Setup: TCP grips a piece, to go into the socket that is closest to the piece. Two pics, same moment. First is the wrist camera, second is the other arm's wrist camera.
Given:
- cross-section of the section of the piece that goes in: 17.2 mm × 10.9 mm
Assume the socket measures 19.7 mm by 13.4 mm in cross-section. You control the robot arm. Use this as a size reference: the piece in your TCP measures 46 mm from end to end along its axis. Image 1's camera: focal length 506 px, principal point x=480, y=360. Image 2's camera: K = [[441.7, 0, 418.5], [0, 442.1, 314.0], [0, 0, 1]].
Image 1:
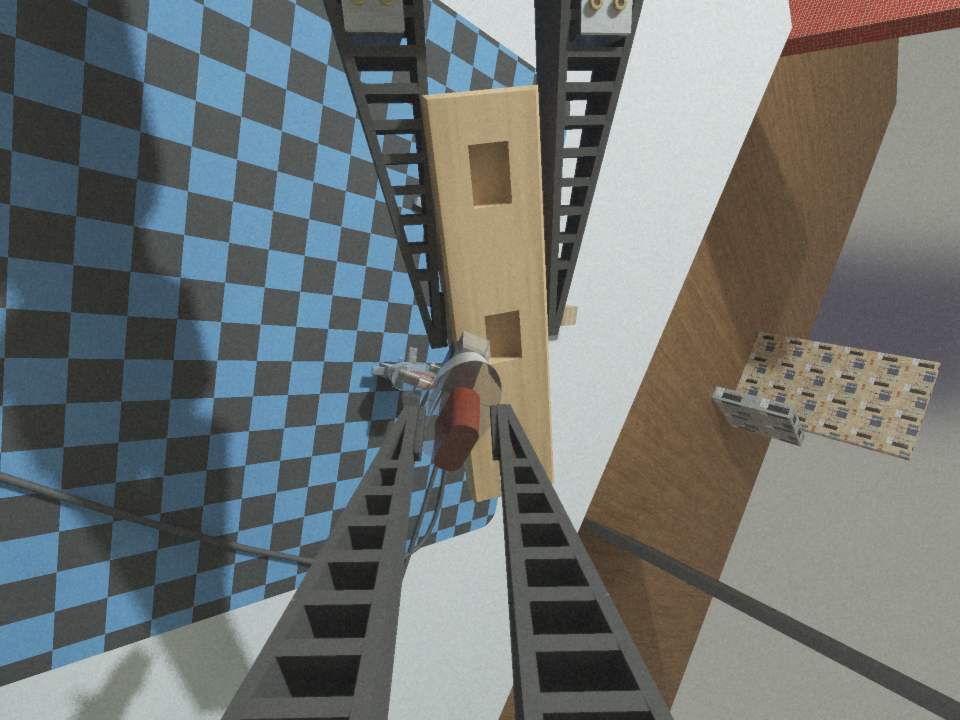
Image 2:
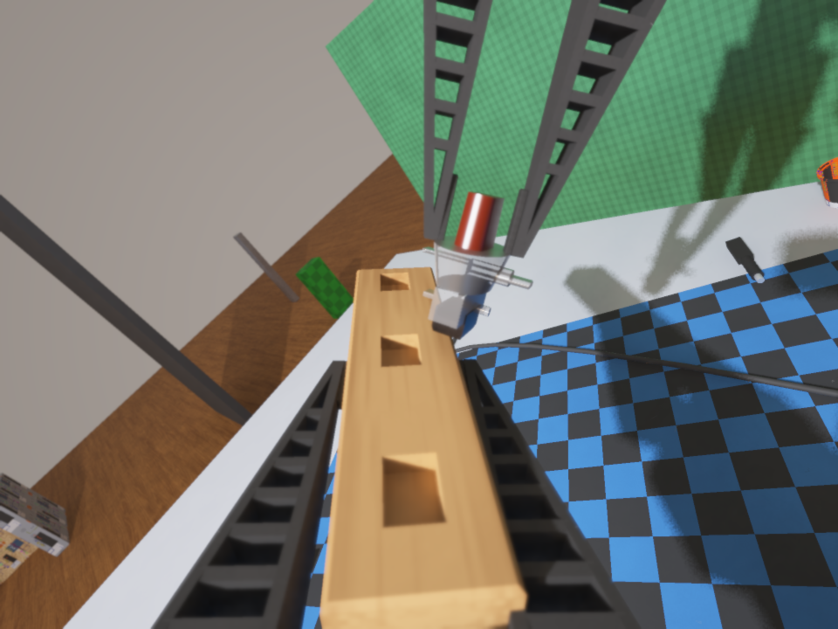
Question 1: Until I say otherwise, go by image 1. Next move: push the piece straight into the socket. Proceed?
No. Swing the piece's tail end 12° right and 9° up in the image, pivoting on its leading end. Twist it 29° counterclockwise, as seen from its tail end. Move the piece 18.4 mm right and 5.7 mm up in the image. Then slide it straight in.

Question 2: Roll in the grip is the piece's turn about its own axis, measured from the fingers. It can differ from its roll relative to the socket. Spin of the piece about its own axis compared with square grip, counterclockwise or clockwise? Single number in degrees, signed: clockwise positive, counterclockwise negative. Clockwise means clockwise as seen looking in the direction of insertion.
+25

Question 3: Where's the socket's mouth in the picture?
x=503, y=337

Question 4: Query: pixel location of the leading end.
x=458, y=360

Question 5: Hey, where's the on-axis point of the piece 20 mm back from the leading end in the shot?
x=457, y=393

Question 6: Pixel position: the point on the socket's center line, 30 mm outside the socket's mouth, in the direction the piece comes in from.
x=529, y=370

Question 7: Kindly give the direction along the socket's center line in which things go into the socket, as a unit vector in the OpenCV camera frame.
[-0.23, -0.39, 0.89]

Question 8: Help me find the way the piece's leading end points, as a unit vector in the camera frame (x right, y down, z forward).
[-0.02, -0.55, 0.84]

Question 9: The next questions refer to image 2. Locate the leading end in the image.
x=453, y=329

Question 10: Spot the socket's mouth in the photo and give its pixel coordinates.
x=400, y=349

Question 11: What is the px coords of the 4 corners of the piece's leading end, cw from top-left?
x=432, y=330, x=448, y=320, x=472, y=328, x=459, y=340

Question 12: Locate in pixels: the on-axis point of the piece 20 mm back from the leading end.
x=467, y=274

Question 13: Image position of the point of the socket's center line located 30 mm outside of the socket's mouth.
x=397, y=267

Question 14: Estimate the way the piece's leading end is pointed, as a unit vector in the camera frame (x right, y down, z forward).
[-0.20, 0.93, 0.31]

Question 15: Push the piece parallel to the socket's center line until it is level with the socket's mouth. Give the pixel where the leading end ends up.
x=453, y=340

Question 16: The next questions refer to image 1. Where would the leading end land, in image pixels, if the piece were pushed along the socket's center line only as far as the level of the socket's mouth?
x=456, y=356

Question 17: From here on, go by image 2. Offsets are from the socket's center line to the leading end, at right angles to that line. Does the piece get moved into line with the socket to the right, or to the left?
left

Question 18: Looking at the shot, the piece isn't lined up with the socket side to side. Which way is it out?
Right
